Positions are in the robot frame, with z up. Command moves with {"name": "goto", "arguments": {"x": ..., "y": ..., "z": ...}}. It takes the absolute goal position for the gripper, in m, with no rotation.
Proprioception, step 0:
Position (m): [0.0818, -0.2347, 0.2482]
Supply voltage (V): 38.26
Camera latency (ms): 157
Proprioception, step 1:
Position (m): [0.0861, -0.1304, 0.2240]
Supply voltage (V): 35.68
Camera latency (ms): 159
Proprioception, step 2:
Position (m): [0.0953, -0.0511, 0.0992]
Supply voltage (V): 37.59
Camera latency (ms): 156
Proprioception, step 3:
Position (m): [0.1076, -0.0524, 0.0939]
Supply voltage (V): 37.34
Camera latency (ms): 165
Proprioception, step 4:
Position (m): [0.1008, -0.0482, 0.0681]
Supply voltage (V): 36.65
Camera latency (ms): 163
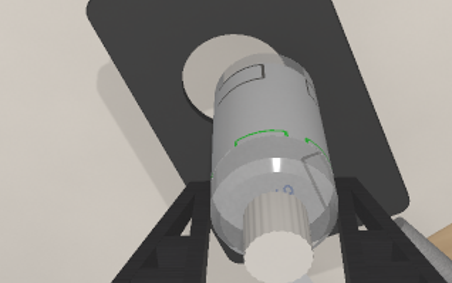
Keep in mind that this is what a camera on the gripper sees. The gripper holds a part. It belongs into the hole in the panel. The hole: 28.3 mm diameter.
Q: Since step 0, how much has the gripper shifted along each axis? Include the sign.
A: [0.0190, 0.1865, -0.1801]

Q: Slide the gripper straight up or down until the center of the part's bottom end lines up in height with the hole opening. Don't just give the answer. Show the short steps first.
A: Now at [0.1008, -0.0482, 0.0681]
Move by [0.0000, 0.0000, -0.0066]
x: 0.1008 + 0.0000 = 0.1008
y: -0.0482 + 0.0000 = -0.0482
z: 0.0681 - 0.0066 = 0.0615
Final answer: {"name": "goto", "arguments": {"x": 0.1008, "y": -0.0482, "z": 0.0615}}
